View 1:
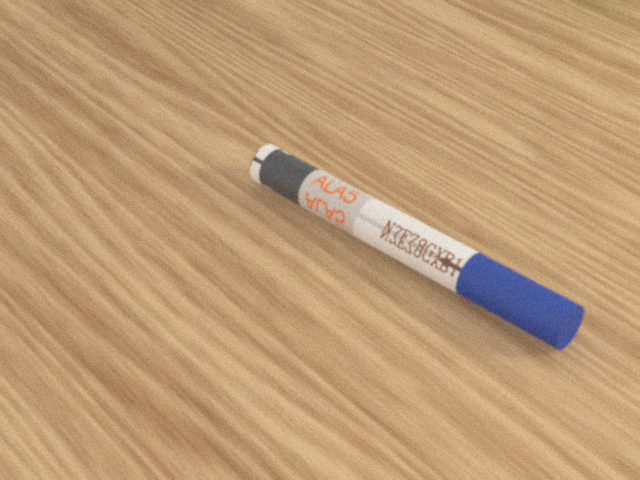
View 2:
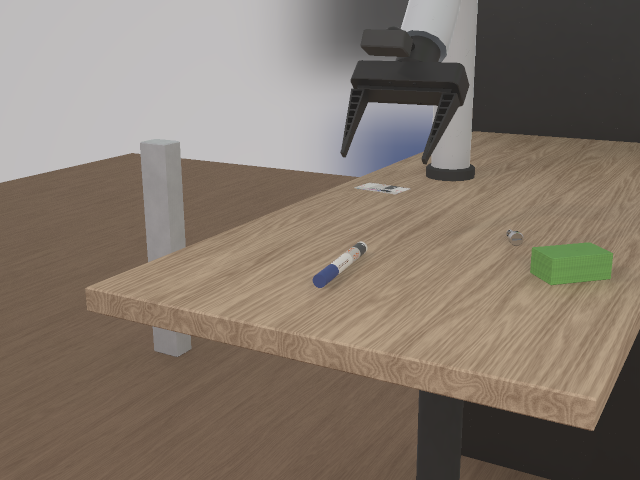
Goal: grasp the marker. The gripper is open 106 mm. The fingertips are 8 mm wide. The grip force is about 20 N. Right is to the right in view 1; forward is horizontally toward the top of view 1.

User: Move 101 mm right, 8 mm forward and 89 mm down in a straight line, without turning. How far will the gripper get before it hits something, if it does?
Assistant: All the way
